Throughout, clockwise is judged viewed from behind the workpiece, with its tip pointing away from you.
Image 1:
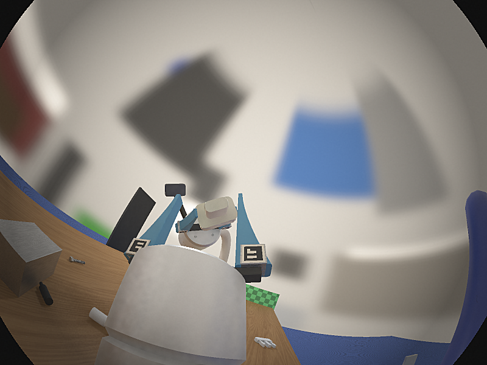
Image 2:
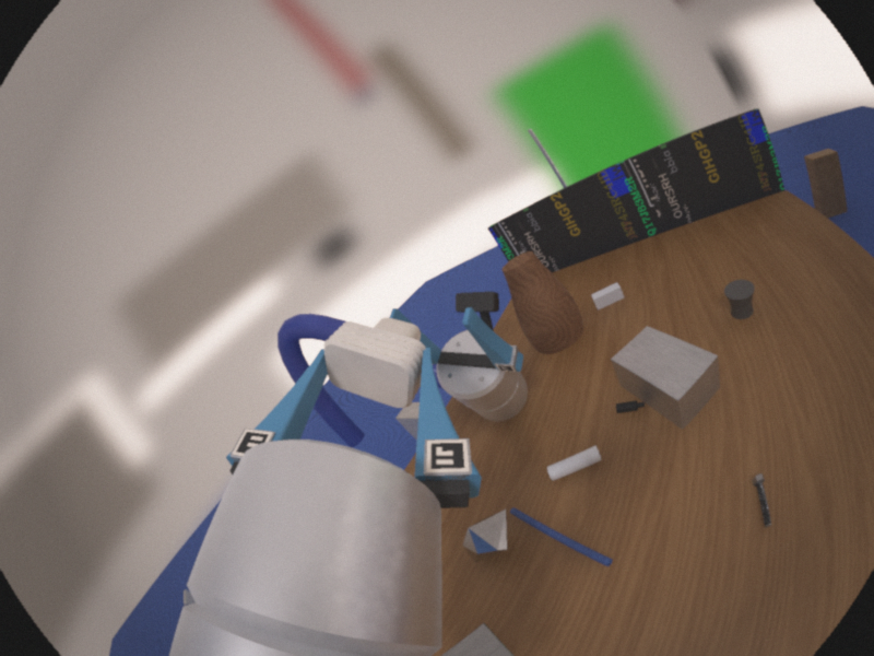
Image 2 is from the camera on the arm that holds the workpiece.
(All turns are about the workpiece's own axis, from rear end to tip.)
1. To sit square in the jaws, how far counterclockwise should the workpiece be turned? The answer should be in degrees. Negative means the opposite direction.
8
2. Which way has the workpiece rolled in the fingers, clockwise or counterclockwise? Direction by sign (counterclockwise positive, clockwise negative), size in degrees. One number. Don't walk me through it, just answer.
-8
